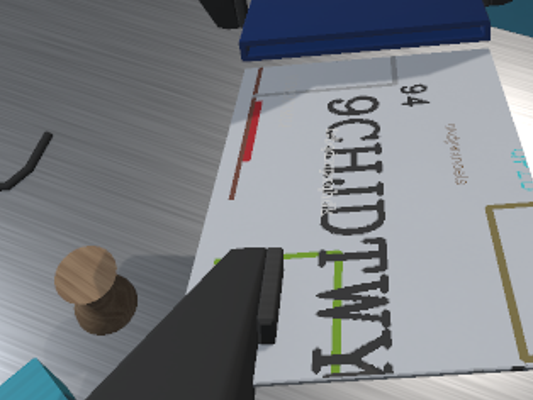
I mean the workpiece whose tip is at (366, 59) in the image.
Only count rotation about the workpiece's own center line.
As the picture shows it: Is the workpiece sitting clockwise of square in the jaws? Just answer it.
No
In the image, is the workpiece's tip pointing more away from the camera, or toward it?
Away
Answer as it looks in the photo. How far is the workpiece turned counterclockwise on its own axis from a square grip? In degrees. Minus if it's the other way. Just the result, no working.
6
